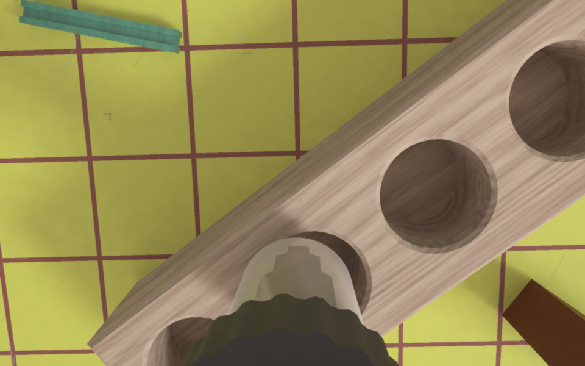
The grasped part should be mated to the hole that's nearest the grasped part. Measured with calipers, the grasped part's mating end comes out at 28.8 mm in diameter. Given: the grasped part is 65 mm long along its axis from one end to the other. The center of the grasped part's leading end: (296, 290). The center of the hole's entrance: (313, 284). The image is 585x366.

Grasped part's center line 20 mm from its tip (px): (294, 321)
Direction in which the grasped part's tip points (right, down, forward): [0.04, -0.13, 0.99]
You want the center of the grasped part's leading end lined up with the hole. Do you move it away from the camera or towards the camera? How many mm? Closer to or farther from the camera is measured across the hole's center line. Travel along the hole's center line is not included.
1.9 mm away
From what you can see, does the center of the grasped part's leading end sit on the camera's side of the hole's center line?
Yes
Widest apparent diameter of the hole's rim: 108 px
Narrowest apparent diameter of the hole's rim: 102 px
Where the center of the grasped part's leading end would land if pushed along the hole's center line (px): (296, 279)
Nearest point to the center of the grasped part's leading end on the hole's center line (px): (314, 296)
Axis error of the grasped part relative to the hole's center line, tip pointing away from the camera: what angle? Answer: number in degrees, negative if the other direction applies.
3
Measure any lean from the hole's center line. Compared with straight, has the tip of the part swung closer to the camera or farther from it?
farther
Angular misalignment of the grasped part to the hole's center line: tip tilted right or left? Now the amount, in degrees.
1° right
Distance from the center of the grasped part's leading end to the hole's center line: 4.9 mm
